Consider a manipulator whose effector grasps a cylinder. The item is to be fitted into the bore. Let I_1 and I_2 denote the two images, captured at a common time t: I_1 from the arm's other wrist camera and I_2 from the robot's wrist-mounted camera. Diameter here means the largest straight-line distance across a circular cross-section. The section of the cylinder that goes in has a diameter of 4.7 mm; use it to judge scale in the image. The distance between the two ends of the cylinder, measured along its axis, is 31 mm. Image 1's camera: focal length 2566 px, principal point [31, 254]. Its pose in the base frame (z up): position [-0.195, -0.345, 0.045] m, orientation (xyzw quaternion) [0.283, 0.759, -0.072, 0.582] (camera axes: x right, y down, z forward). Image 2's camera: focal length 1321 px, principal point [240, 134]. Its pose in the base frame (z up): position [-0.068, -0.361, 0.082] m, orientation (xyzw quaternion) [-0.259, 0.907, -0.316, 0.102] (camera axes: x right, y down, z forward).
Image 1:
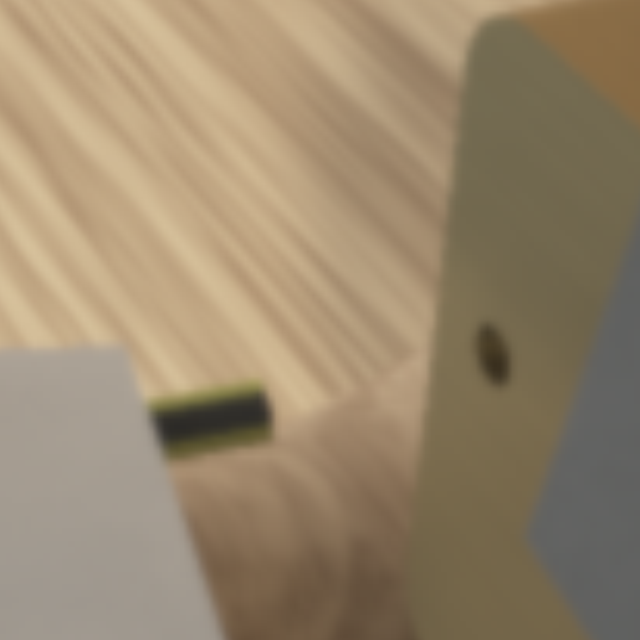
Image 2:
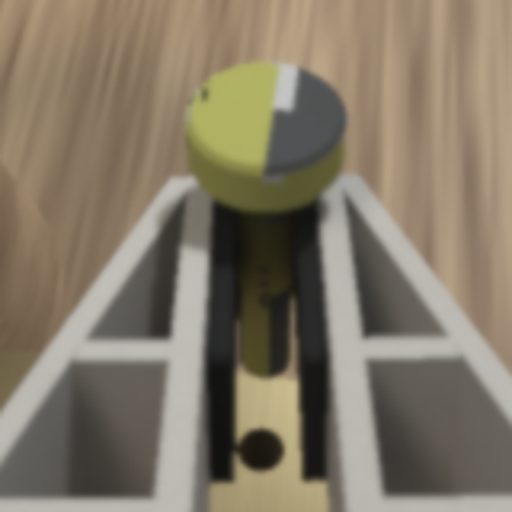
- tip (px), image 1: [262, 411]
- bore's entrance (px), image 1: [493, 356]
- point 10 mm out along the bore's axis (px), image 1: [374, 387]
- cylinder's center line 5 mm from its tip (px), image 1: [196, 423]
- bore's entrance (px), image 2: [260, 449]
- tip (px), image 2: [265, 357]
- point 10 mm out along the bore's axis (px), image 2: [259, 404]
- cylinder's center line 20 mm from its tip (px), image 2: [265, 212]
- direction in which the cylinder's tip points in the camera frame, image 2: [0.01, 0.71, 0.71]
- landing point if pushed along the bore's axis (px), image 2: [266, 450]
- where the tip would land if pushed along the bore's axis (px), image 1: [493, 349]

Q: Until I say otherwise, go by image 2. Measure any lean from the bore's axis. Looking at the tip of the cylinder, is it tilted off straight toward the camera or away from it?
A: Toward

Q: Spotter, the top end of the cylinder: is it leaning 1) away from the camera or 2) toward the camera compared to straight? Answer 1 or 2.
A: 1
